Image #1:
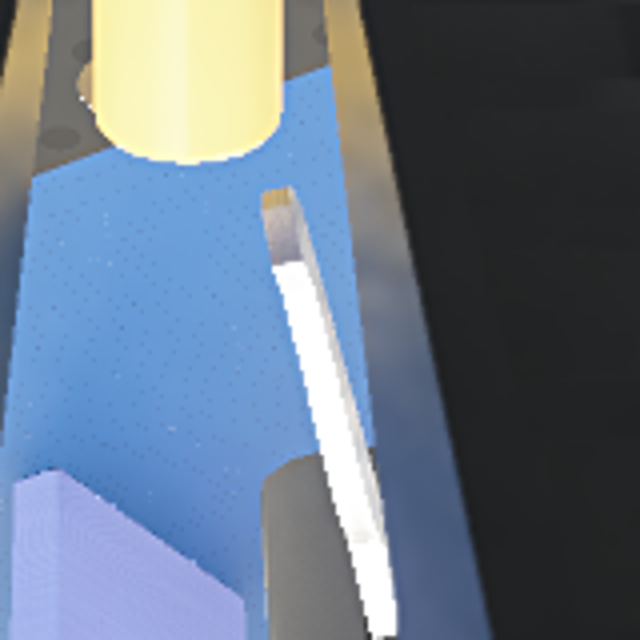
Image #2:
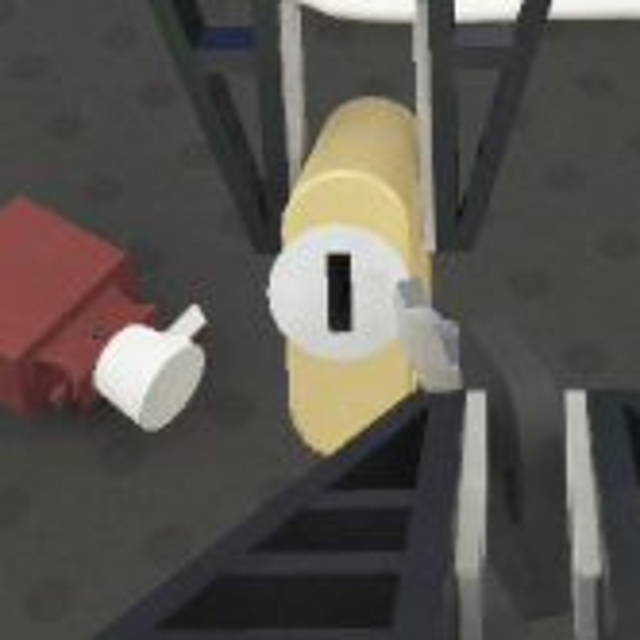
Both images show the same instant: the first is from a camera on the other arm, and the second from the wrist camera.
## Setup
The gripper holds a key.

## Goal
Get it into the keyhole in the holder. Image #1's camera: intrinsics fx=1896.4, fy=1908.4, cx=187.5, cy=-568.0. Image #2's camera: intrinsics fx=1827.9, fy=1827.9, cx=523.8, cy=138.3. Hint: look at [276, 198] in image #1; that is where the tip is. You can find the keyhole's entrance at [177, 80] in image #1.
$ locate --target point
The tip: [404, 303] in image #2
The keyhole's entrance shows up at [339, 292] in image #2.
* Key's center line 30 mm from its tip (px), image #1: [384, 594]
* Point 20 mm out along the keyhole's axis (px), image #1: [177, 355]
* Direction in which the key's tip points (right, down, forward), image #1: [-0.26, -0.96, -0.10]
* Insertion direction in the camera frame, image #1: [0.00, -0.99, -0.11]
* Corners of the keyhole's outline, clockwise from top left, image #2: [325, 252], [350, 252], [353, 332], [328, 332]
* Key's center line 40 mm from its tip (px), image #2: [515, 468]
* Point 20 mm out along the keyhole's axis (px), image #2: [317, 365]
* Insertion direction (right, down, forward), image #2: [0.00, -0.23, 0.97]
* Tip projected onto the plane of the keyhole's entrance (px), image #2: [409, 278]
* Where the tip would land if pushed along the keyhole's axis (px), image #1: [276, 90]

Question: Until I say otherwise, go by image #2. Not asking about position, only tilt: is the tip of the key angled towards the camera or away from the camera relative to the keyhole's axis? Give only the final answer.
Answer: Away

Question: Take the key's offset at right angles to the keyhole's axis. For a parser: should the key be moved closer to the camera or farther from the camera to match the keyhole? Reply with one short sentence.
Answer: It should be moved farther from the camera.

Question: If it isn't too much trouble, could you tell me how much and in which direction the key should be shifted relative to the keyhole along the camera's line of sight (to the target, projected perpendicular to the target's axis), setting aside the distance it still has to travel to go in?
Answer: 3.1 mm away from the camera

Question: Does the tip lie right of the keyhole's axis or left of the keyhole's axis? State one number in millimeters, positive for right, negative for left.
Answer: 6.2

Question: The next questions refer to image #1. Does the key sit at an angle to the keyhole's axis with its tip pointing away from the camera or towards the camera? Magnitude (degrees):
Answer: 0 degrees

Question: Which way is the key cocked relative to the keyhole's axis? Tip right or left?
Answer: Left

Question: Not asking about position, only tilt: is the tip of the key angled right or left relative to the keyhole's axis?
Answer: Left
